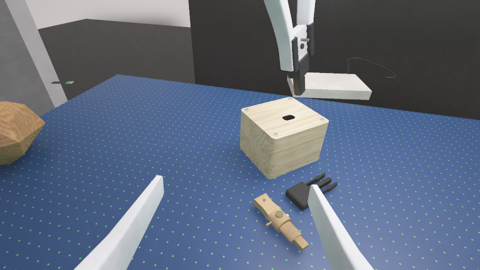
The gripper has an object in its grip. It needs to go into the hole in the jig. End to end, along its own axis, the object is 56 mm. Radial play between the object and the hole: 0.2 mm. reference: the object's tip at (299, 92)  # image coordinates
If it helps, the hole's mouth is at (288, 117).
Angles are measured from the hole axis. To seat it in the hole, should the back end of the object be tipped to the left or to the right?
right
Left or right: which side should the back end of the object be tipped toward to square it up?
Right
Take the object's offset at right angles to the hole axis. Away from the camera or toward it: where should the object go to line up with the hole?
Toward it
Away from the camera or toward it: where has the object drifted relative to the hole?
Away from it
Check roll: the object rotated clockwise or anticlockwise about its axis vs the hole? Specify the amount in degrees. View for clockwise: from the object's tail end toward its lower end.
Hard to tell from this view: probably between 14 deg anticlockwise and 48 deg anticlockwise. A closer look or another angle would help.
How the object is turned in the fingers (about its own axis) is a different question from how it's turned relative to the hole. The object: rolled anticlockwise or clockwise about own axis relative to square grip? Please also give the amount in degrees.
Can't tell exactly from this view: somewhere between 4 deg clockwise and 30 deg anticlockwise. I'd look again from closer, or from another side.
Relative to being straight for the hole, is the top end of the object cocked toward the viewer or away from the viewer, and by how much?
Toward the viewer, 10°
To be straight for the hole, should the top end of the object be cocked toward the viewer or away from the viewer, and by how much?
Away from the viewer, 10°
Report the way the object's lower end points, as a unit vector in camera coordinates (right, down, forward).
[0.21, 0.73, 0.65]
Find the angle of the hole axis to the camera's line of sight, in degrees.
60 deg
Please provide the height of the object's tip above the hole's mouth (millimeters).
25 mm
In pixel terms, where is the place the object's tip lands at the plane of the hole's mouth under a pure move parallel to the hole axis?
(295, 115)
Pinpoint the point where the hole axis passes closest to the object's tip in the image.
(292, 93)
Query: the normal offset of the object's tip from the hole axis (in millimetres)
8 mm
